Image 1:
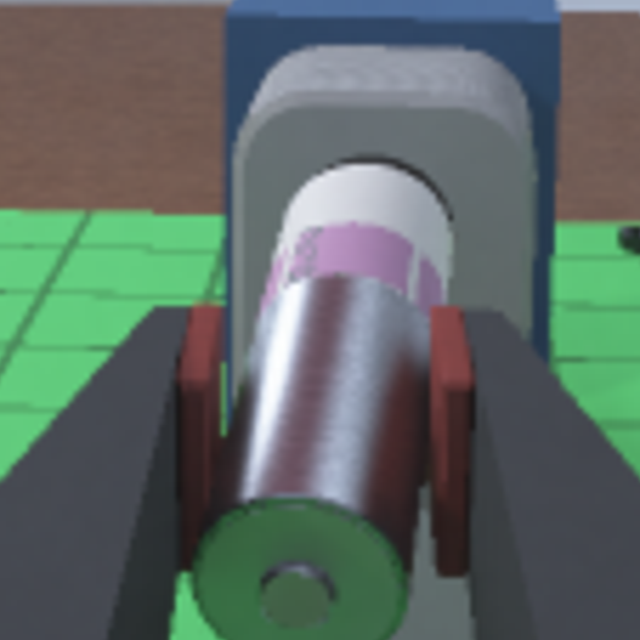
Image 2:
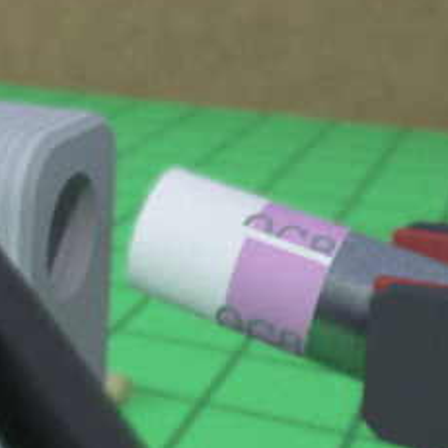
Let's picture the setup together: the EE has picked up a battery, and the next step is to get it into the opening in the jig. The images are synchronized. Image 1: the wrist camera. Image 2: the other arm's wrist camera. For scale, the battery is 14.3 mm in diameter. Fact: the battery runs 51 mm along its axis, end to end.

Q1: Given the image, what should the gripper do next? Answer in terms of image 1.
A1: Swing the battery's tail end 11.2° to the near side, pivoting on its leading end. Move the battery 2.4 mm to the far side. Then guide it straight in.
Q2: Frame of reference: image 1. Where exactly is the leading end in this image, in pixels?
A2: x=368, y=239
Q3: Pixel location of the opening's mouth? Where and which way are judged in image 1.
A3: x=371, y=236
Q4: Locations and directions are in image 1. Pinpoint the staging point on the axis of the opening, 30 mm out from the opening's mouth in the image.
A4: x=355, y=343
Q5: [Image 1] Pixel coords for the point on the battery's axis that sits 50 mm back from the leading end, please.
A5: x=298, y=589
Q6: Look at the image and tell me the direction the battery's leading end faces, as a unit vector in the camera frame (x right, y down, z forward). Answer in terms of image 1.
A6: [0.12, -0.45, 0.89]
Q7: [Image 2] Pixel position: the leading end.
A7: x=153, y=228
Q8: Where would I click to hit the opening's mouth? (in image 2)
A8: x=72, y=236
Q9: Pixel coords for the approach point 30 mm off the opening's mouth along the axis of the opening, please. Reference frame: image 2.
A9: x=342, y=281
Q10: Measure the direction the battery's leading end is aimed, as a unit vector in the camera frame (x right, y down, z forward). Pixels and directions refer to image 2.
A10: [-0.84, -0.29, 0.45]
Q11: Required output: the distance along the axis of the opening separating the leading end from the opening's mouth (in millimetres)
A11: 9.5 mm
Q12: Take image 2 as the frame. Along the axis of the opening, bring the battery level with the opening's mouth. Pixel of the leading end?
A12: x=73, y=215
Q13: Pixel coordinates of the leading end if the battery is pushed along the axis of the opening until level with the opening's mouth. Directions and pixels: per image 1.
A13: x=372, y=209
